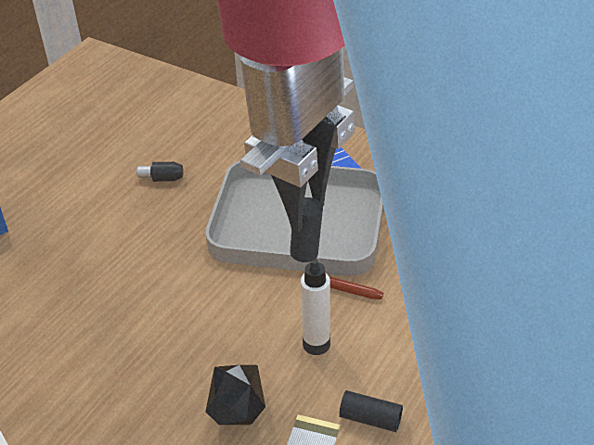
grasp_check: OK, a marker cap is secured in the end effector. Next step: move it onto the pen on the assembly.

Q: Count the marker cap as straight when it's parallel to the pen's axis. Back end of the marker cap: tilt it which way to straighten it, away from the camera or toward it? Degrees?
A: Toward the camera, 3°

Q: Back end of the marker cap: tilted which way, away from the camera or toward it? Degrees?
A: Away from the camera, 3°

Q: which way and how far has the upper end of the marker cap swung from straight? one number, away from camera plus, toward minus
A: +3°

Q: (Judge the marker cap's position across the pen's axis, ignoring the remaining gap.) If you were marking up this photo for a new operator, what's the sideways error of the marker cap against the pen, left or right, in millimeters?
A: Left, 7 mm

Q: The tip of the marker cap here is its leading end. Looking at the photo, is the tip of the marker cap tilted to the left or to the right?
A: To the left.

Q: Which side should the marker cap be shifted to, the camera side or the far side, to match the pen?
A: The far side, 4 mm.

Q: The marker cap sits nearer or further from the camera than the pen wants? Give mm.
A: Nearer, 4 mm.
